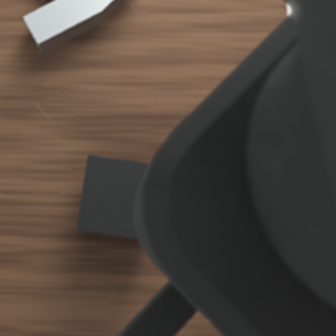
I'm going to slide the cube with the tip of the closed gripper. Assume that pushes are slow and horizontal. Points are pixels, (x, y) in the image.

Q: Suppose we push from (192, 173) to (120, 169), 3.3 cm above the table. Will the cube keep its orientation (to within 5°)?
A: No
